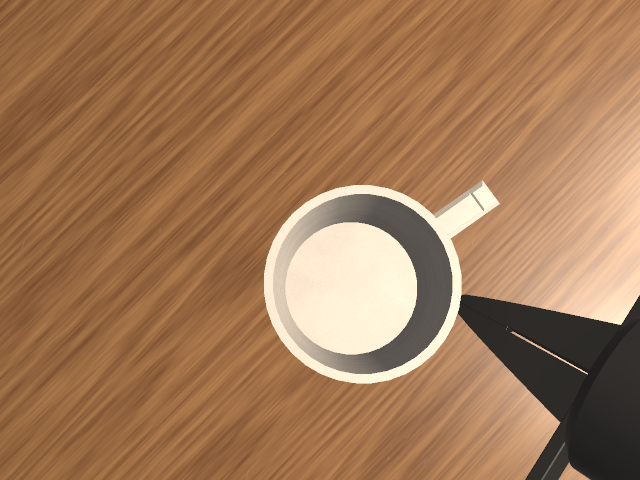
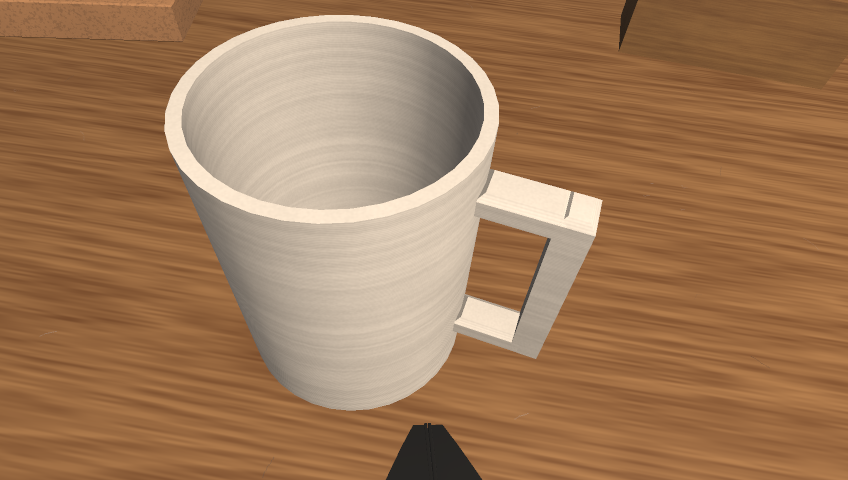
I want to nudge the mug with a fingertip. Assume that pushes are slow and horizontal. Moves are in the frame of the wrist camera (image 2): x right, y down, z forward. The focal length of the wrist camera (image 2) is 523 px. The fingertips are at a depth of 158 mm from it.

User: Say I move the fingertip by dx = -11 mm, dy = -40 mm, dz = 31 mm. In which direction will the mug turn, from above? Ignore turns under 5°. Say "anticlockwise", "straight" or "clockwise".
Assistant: anticlockwise

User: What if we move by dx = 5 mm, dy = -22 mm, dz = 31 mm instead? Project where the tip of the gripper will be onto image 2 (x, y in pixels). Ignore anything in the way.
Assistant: (439, 339)

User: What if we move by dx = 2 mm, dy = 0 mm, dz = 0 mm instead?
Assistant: (434, 433)
